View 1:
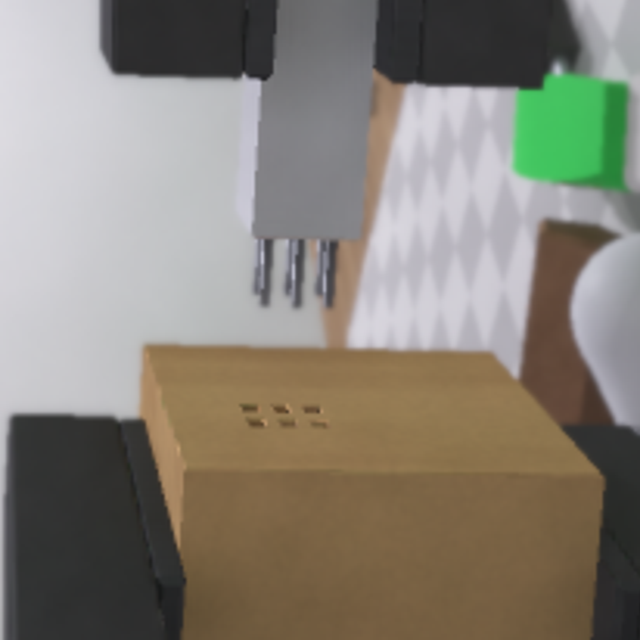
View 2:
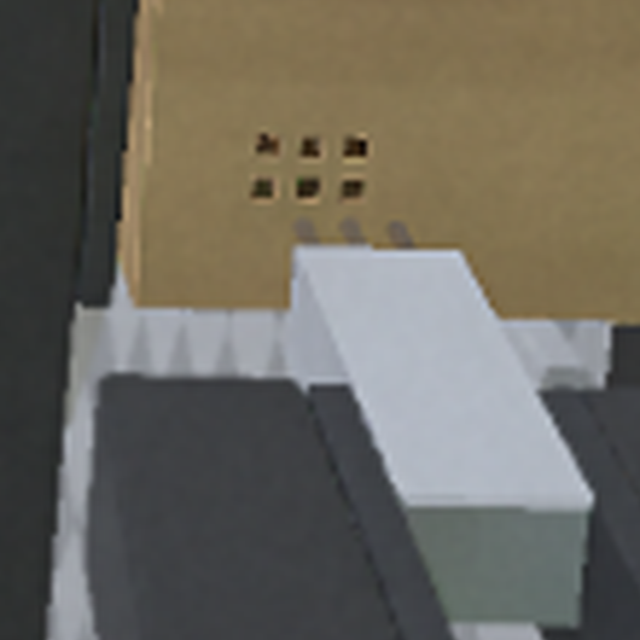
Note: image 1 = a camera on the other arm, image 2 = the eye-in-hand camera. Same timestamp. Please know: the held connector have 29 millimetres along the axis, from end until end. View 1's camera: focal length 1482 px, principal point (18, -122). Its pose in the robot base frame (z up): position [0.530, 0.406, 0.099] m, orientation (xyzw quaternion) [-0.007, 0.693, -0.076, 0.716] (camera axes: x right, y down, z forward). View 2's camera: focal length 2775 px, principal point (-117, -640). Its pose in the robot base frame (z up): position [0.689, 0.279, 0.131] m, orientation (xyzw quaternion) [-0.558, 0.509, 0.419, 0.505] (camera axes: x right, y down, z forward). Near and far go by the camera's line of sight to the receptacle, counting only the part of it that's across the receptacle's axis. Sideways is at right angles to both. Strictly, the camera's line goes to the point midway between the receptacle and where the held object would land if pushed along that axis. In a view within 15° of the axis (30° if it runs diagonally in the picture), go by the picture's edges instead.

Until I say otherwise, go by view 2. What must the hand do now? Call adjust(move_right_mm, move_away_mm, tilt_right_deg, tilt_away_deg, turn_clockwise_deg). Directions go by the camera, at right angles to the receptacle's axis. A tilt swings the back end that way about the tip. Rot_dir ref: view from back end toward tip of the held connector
adjust(0.0, 0.0, 0, 0, 0)
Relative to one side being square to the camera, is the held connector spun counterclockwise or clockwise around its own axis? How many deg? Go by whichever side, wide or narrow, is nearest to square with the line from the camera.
clockwise, 28 degrees
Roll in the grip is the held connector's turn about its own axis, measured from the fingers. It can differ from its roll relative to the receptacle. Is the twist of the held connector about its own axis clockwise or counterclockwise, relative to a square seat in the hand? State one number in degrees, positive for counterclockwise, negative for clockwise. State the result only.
0
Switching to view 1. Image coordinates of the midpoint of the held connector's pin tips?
(292, 300)
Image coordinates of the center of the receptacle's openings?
(284, 415)
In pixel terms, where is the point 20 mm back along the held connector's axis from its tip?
(308, 54)
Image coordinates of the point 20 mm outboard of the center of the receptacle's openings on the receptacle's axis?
(300, 172)
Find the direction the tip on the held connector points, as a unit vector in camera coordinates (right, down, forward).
[-0.05, 0.99, 0.10]
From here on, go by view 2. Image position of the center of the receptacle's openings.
(310, 168)
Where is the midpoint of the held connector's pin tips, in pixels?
(346, 247)
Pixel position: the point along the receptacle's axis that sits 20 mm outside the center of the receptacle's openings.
(391, 344)
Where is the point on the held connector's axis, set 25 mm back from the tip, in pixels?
(466, 507)
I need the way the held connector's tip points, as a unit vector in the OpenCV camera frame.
[-0.05, -0.15, 0.99]
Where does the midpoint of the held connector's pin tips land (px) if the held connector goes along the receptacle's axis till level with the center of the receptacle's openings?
(310, 168)
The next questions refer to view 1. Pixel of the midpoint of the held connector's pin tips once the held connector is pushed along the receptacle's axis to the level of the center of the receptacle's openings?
(284, 415)
